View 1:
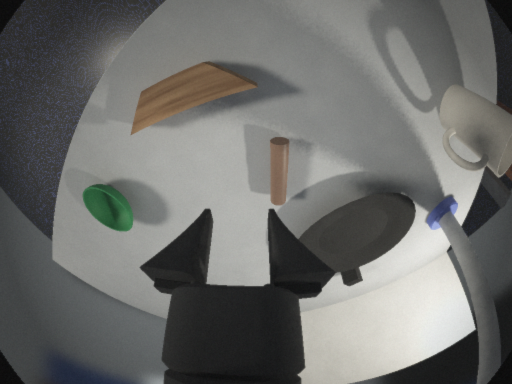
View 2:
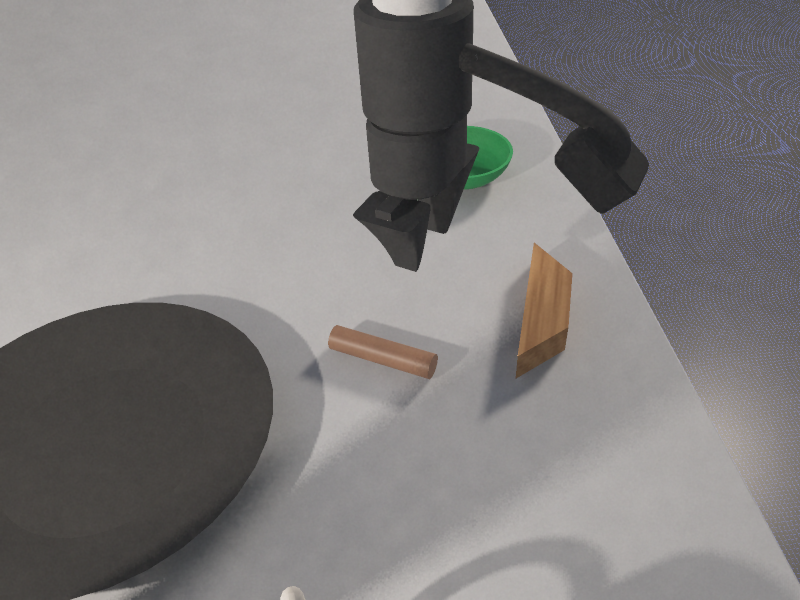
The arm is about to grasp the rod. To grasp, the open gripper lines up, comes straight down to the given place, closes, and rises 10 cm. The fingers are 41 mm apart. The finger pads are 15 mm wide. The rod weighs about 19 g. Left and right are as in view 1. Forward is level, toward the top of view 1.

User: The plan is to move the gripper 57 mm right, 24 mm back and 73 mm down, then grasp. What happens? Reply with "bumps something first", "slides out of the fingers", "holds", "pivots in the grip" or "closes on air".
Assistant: bumps something first

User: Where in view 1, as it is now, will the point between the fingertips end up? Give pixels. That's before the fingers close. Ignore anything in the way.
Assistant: (295, 179)

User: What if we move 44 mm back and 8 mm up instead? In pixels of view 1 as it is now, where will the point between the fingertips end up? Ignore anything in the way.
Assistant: (242, 255)

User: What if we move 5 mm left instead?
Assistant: (232, 215)
